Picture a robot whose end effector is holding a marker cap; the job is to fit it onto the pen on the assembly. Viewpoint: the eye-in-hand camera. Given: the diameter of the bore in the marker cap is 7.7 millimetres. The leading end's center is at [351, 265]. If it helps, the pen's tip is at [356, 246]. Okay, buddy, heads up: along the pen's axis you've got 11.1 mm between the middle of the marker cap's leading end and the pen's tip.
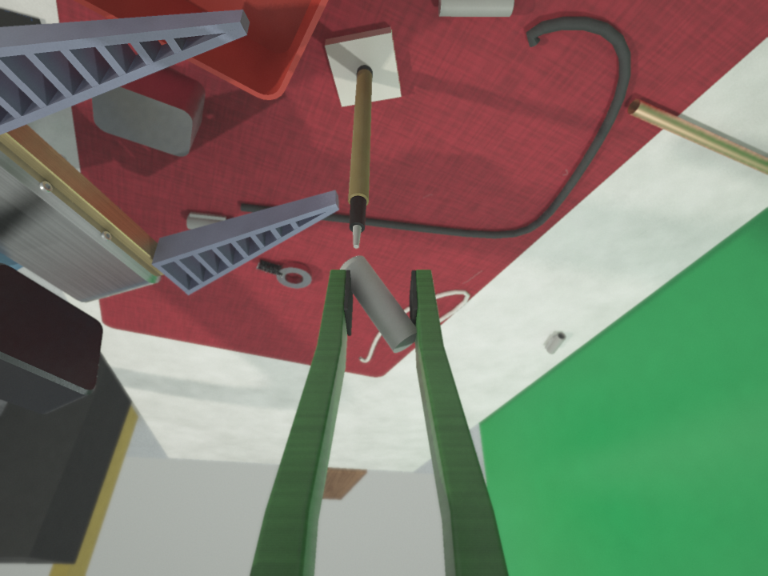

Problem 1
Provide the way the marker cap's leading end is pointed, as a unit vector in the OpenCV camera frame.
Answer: [-0.55, -0.75, 0.38]

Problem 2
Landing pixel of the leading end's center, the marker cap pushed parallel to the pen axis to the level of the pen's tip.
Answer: [353, 241]

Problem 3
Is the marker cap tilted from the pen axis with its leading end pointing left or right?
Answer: left

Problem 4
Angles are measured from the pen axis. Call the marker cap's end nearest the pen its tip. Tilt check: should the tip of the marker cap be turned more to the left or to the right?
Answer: right

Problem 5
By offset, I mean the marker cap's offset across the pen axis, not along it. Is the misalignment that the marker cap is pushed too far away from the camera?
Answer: No

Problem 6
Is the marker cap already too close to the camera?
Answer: Yes

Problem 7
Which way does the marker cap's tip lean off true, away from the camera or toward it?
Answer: Toward
